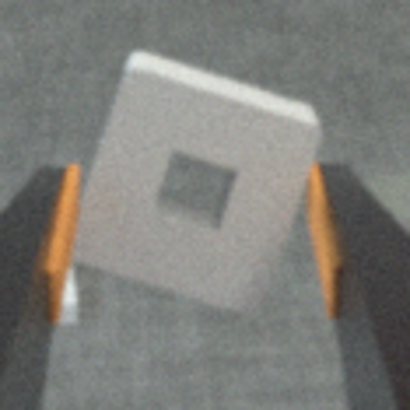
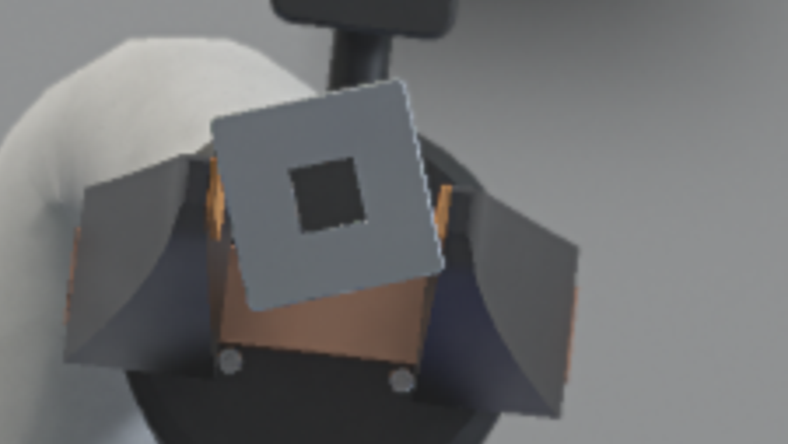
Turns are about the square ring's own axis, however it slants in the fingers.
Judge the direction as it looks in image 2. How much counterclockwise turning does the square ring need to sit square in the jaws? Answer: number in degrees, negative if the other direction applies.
-19
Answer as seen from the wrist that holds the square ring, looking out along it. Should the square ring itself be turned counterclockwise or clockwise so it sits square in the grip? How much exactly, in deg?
counterclockwise, 19 degrees
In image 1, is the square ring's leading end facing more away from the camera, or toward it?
away
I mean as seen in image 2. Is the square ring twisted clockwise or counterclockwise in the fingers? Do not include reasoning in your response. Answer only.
counterclockwise
